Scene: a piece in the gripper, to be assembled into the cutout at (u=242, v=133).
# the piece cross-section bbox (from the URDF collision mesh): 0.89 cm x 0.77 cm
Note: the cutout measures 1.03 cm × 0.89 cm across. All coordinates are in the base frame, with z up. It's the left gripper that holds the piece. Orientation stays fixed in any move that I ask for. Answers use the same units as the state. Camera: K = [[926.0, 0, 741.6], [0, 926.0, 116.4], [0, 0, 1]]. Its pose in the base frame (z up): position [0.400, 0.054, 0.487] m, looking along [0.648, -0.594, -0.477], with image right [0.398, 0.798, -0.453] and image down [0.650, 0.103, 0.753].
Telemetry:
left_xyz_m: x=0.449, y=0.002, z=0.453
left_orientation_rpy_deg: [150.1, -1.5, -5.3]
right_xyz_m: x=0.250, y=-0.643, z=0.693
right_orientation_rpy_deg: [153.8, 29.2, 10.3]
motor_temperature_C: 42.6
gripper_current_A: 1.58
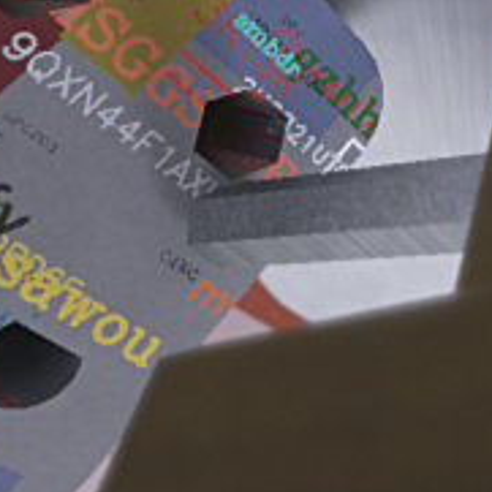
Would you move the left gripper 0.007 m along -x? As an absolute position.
x=0.442, y=0.002, z=0.453

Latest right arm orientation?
[153.8, 29.2, 10.3]

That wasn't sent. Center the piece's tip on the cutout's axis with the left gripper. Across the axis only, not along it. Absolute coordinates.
x=0.444, y=0.002, z=0.444
